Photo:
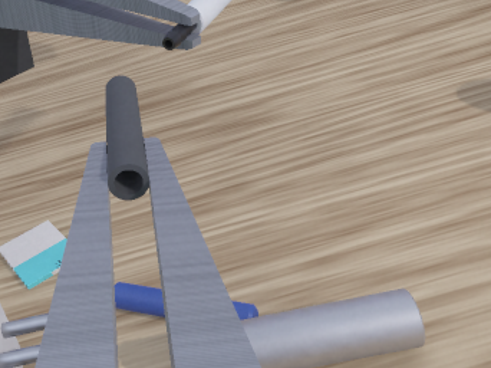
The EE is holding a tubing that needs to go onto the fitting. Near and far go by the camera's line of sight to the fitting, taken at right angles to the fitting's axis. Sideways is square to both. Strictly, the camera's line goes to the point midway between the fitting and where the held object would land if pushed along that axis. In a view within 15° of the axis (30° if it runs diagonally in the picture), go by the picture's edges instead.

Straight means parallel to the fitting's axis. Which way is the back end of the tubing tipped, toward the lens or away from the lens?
Toward the lens
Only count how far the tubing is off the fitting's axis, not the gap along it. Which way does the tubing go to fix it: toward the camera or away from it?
Toward the camera, 2 mm.
